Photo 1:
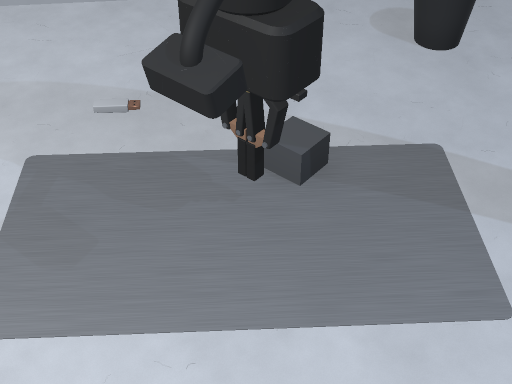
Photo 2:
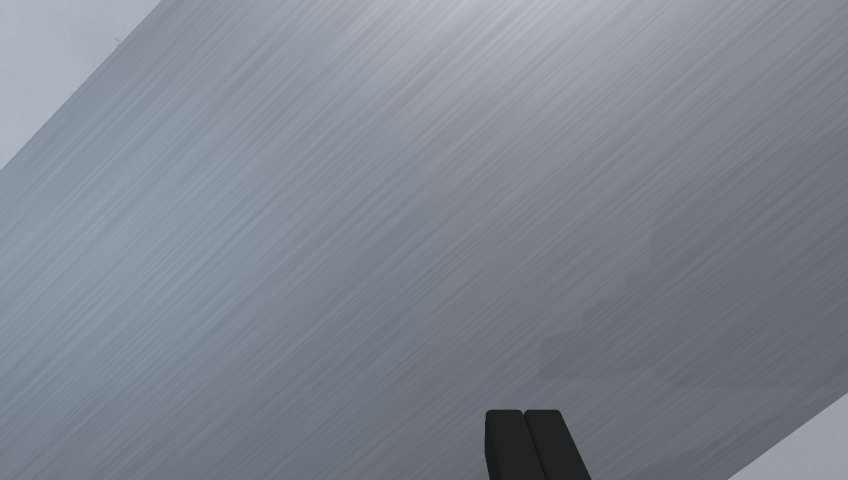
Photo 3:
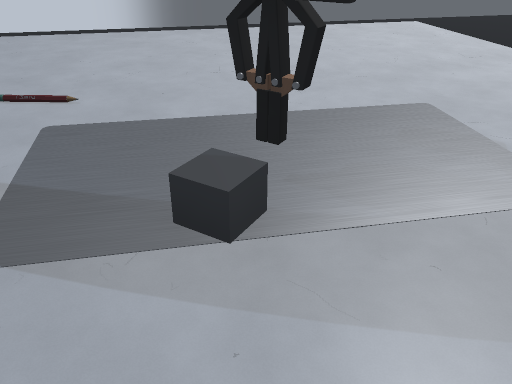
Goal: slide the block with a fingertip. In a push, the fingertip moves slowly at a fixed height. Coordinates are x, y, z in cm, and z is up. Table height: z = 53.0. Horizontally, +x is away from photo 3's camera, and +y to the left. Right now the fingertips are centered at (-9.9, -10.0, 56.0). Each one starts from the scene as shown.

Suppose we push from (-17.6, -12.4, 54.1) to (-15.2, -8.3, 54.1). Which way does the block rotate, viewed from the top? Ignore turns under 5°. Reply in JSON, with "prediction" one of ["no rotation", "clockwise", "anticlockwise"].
{"prediction": "anticlockwise"}

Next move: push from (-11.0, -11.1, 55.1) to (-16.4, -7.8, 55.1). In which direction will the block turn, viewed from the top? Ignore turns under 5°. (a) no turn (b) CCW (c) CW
c

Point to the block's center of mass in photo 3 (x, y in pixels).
(220, 192)
